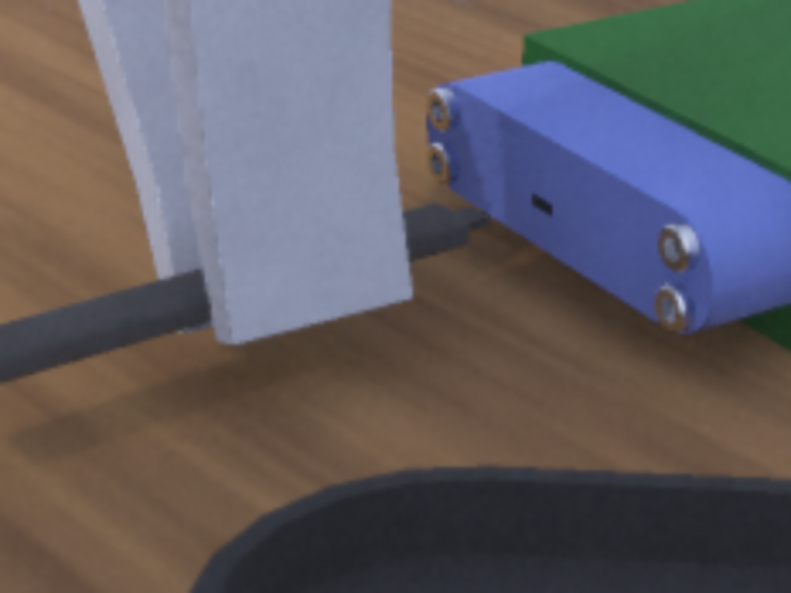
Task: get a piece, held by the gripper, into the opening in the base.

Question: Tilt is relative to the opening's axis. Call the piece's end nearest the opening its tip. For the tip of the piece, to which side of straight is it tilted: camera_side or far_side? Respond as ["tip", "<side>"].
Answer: ["tip", "far_side"]

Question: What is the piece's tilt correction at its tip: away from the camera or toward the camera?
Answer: The tip needs 4.7° toward the camera.
